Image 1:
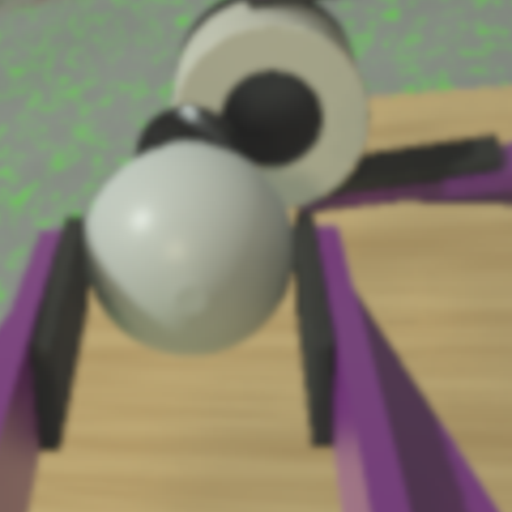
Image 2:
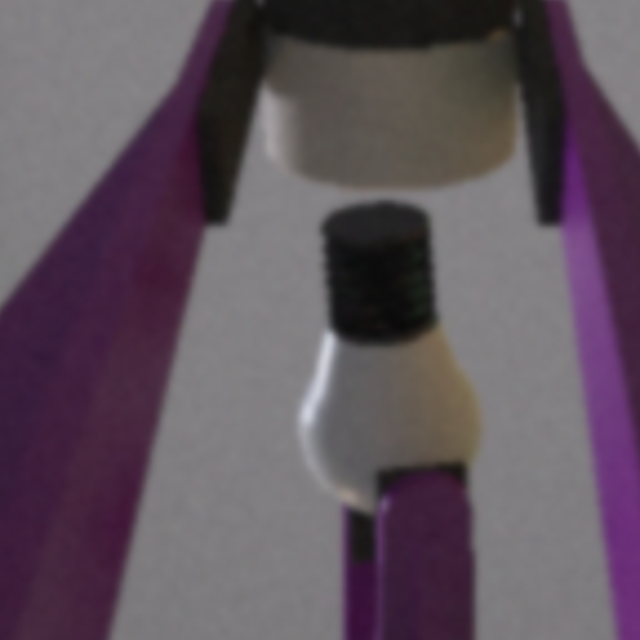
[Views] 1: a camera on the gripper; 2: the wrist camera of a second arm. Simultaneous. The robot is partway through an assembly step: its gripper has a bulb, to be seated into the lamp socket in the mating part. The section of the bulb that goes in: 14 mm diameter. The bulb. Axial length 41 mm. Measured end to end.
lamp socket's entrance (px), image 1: x=271, y=119
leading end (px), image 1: x=187, y=151
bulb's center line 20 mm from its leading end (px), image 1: x=189, y=216
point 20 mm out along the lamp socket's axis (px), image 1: x=277, y=168
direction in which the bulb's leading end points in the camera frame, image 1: [-0.04, -0.44, 0.89]
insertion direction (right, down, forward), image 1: [-0.01, -0.40, 0.92]
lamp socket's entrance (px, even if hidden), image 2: x=391, y=147
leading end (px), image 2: x=375, y=219
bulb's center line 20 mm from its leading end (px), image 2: x=386, y=364
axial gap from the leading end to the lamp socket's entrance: 13.4 mm
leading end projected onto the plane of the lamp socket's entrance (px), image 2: x=374, y=115
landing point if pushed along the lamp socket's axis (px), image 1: x=189, y=120

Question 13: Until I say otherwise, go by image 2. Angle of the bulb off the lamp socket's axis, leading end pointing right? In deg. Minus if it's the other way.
-3

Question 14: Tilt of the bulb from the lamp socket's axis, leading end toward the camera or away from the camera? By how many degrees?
away, 1 degree

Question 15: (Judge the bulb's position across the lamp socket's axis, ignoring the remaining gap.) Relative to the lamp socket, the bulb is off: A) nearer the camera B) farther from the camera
B

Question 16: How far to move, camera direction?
11.3 mm toward the camera.

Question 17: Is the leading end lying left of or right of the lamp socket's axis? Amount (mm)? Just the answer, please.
left, 1.9 mm

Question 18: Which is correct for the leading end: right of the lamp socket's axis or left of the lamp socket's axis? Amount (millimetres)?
left, 1.9 mm
